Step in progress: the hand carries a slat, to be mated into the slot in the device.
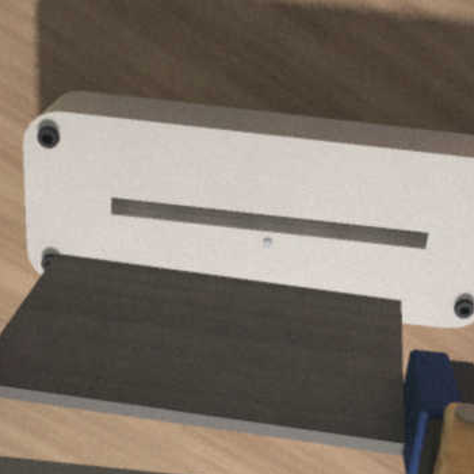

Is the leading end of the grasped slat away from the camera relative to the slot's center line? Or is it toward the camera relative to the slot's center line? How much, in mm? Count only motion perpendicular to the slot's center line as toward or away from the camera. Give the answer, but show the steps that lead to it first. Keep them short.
Leading end at (227,282), slot at (269,223)
Gap along the axis ≈ 22.6 mm
Pushed straight in, it lands at (237,237)
Its miss has a component of 19.1 px away from the camera
Scale that way ≈ 4.31 px/mm
Offset = 19.1 / 4.31 = 4.4 mm
Answer: away, 4.4 mm

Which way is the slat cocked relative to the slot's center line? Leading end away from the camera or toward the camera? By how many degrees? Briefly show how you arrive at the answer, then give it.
If it were straight, the slat would be seen about 26° from end-on
It's seen about 32° from end-on
Its tail end leans 32 - 26 = 6° away from the camera, so its leading end points toward the camera
Answer: toward, 6 degrees

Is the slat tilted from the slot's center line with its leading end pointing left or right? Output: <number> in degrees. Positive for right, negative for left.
3

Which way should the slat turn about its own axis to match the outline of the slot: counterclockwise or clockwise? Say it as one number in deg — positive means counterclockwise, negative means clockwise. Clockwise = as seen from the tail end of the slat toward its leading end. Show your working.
Across its leading end, its midline runs from (57,259) to (399,305)
Matched to the slot, that would run from (57,258) to (399,306)
So it's rolled about 0°
Answer: 0
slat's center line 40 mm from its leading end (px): (185,412)
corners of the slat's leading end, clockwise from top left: (57,252), (400,299), (398,311), (58,265)
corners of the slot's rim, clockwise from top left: (110,197), (428,232), (425,249), (110,214)
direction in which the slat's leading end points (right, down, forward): [0.11, -0.53, 0.84]
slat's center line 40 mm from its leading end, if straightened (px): (202,396)
